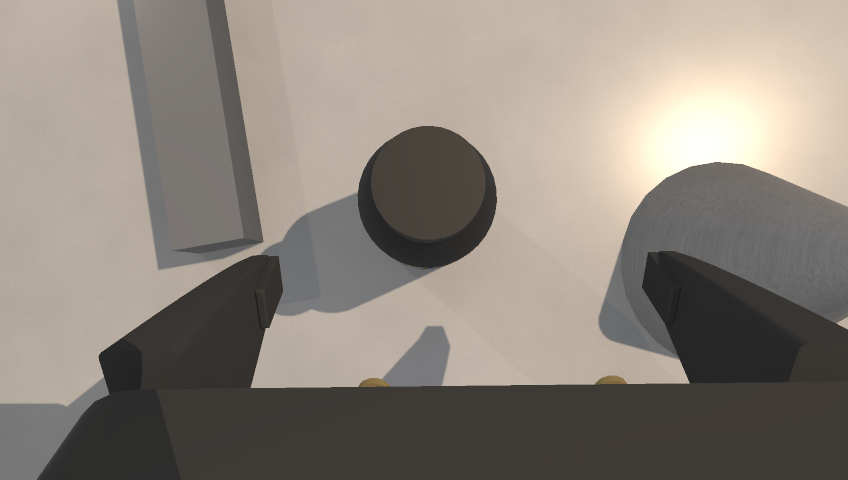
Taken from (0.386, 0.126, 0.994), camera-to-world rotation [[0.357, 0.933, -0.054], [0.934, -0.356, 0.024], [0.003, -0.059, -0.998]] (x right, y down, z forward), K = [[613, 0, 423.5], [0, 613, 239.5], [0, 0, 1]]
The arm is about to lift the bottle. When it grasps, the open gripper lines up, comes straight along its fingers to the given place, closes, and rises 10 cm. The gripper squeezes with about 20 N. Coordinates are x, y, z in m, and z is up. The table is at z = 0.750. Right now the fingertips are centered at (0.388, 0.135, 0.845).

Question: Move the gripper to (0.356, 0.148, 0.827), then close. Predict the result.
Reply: It's held firmly, and lifts cleanly.

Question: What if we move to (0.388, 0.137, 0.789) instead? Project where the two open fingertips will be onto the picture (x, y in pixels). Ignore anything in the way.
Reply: (325, 271) and (588, 269)

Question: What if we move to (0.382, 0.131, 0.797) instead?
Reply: (297, 262) and (570, 259)

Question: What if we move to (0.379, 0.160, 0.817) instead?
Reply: (373, 212) and (675, 209)

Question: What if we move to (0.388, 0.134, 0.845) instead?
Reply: (278, 274) and (640, 270)
